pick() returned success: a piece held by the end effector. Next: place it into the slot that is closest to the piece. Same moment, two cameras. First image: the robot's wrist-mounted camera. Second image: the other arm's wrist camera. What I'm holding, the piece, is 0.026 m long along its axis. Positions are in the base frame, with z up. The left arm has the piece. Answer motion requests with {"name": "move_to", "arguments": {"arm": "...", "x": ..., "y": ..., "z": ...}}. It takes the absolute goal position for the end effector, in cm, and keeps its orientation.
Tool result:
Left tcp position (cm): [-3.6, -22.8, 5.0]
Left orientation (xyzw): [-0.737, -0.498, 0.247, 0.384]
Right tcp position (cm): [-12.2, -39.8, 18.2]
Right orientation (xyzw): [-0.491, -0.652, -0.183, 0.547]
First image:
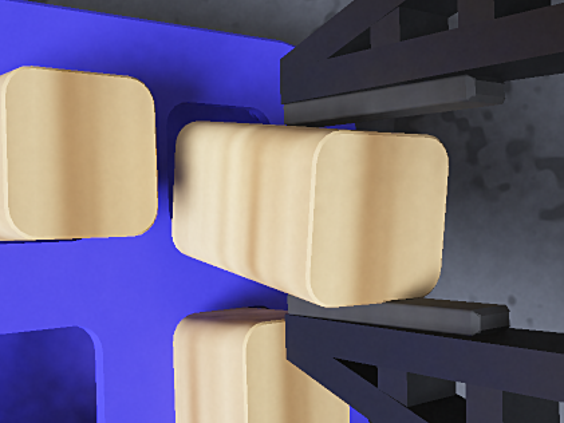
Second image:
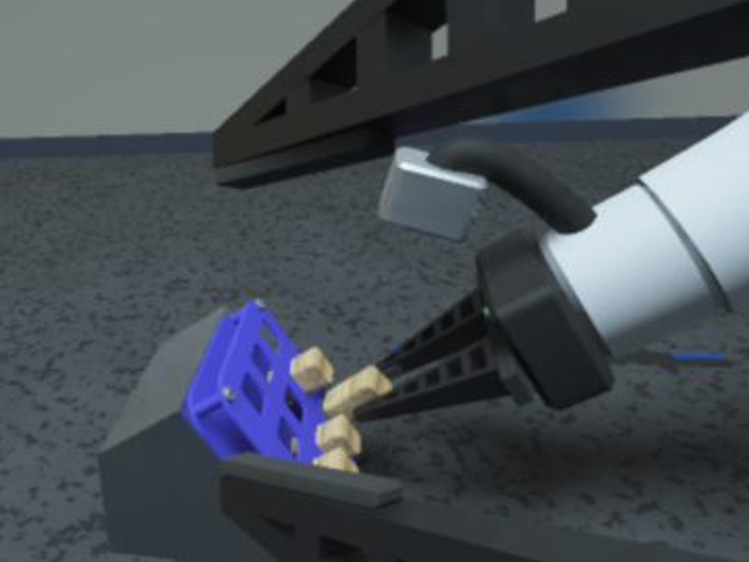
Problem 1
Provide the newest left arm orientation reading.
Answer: [-0.737, -0.498, 0.247, 0.384]
